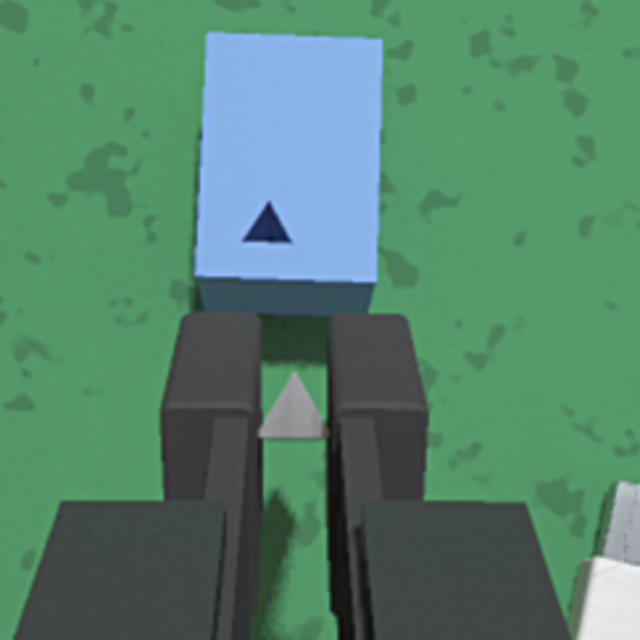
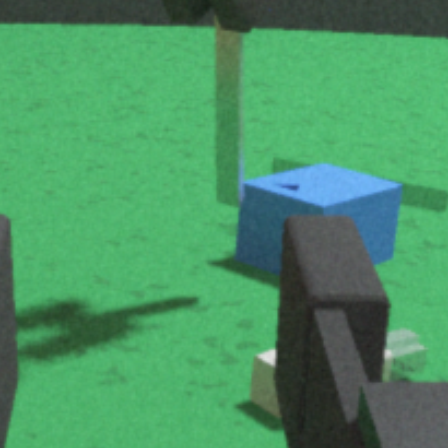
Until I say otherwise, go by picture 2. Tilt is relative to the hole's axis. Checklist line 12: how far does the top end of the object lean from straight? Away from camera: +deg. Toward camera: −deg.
-6°
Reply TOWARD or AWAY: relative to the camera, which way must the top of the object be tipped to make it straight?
AWAY
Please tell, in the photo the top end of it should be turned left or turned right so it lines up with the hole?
right
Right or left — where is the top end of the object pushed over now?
It is pushed over to the left.
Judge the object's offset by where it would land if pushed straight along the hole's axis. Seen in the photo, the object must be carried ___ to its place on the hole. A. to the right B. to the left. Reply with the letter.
A
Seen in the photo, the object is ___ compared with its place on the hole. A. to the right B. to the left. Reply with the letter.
B
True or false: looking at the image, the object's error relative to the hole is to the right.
False
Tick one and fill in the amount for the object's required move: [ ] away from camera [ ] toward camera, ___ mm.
Away from camera, 32.1 mm
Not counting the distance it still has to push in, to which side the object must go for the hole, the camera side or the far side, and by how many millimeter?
To the far side, 32.1 mm.
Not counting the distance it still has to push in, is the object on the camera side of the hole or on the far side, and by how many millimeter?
On the camera side, 32.1 mm.
